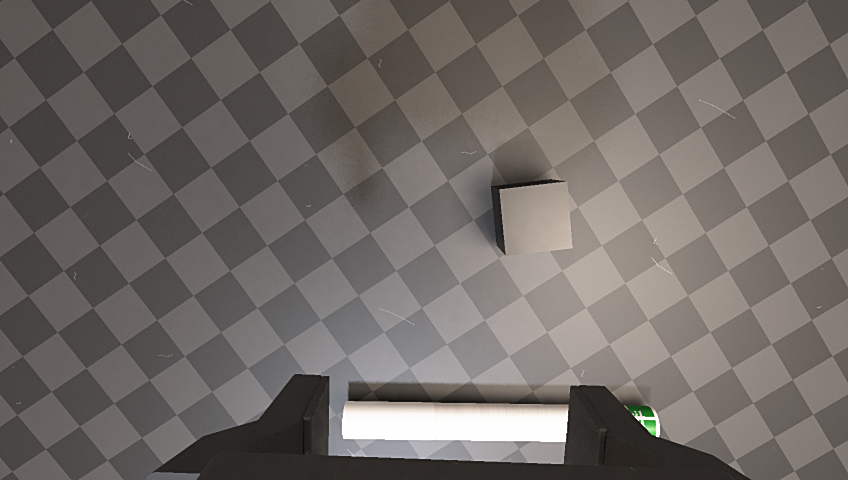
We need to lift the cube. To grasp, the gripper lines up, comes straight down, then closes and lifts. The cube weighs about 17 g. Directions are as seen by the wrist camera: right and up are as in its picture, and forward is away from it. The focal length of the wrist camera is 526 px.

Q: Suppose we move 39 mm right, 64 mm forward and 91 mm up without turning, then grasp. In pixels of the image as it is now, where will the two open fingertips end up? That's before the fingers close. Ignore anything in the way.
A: (454, 137) and (620, 144)

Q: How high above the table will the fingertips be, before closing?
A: 17 mm

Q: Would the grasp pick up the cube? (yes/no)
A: no
